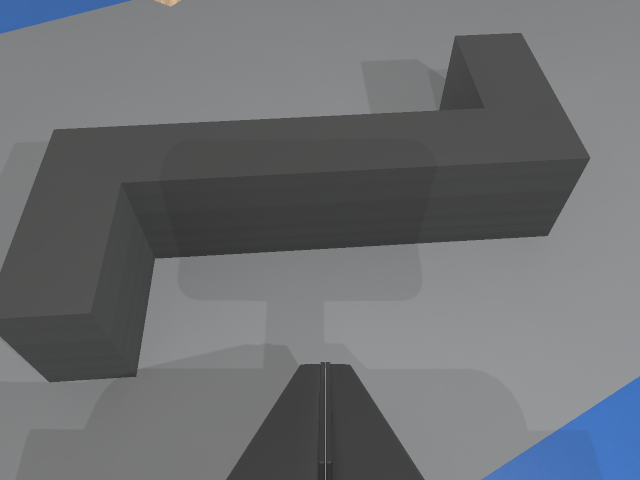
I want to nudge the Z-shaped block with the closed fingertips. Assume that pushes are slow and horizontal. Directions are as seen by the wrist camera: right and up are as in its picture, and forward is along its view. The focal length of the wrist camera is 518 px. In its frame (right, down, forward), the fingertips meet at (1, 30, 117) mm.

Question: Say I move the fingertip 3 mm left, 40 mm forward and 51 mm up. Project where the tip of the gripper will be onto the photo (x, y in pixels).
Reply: (315, 169)

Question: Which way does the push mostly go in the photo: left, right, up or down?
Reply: up

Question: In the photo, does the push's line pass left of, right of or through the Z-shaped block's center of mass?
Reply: Through it

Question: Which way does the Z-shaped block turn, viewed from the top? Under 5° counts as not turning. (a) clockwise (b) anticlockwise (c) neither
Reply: c

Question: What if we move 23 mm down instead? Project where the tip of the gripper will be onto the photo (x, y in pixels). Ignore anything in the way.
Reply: (325, 474)
